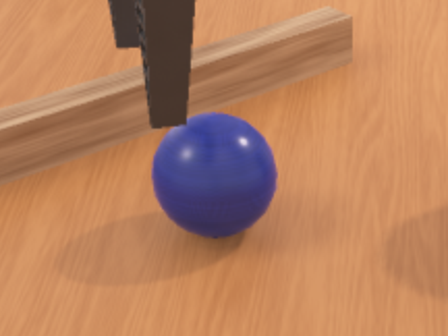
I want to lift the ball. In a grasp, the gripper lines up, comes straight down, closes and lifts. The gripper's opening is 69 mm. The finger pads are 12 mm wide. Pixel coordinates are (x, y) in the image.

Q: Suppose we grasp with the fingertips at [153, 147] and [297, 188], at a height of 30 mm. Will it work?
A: Yes.
